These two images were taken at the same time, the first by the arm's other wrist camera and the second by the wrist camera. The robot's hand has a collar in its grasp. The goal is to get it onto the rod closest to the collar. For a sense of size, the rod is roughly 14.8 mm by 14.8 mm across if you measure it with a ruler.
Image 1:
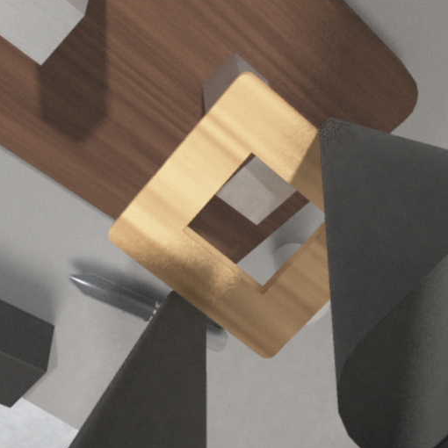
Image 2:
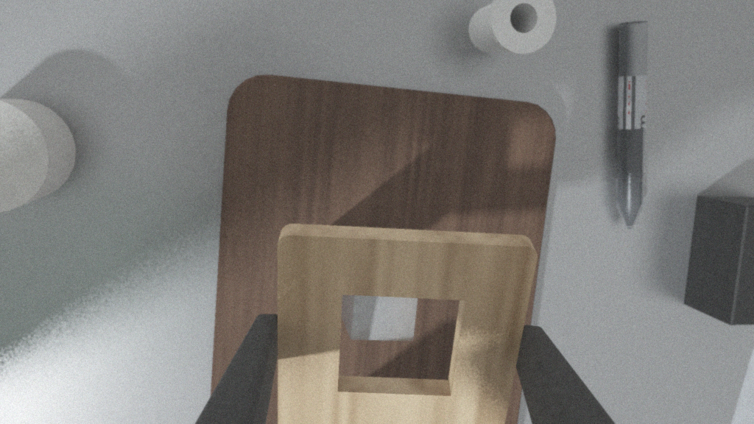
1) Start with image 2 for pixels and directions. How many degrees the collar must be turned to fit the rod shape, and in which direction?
3.5° clockwise

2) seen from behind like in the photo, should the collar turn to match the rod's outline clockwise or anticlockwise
clockwise

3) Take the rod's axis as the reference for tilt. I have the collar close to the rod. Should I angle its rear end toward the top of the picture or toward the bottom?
Top

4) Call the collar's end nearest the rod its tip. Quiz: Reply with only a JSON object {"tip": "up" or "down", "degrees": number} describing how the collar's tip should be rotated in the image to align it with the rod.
{"tip": "down", "degrees": 16.1}

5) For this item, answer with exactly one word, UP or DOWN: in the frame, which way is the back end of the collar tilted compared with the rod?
DOWN

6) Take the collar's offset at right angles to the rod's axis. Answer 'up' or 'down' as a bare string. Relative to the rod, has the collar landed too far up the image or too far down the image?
down

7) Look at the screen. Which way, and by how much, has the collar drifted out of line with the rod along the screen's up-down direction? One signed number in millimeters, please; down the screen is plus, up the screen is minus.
+1.3 mm

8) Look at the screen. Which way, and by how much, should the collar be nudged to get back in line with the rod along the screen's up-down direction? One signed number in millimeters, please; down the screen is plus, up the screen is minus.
-1.3 mm

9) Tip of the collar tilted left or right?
Right
